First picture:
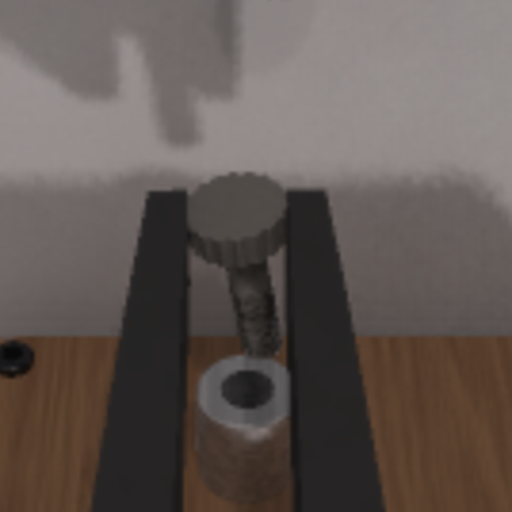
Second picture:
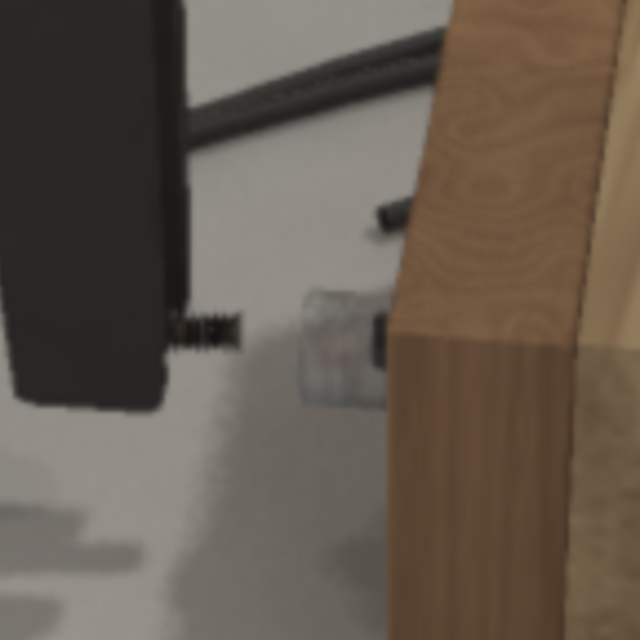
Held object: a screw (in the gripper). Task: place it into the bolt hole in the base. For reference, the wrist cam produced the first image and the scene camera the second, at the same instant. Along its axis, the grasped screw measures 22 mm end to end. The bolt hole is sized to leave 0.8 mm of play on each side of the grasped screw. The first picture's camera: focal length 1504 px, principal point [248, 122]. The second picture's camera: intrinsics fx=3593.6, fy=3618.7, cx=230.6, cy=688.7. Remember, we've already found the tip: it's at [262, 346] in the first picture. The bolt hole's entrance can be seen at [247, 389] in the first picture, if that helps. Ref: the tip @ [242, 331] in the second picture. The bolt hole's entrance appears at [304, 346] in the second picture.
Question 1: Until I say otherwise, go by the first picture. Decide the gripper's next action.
Tilt the screw's back end 8° right, pivoting on its tip. Move the screw 0.0018 m left. Then guide it straight in.
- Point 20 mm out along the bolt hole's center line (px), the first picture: [247, 265]
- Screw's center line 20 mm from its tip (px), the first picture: [237, 219]
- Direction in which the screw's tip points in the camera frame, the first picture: [0.14, 0.79, 0.59]
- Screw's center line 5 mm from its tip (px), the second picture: [196, 332]
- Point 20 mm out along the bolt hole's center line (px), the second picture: [123, 332]
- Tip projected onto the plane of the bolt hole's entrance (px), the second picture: [306, 336]
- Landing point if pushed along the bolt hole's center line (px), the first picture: [262, 388]

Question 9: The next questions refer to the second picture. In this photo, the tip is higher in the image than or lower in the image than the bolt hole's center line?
Higher

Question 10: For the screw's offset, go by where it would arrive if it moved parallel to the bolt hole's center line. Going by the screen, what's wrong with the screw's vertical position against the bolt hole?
It's high

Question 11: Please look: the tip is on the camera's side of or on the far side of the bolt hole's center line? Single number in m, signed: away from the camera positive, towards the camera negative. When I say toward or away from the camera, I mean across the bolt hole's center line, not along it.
0.0015
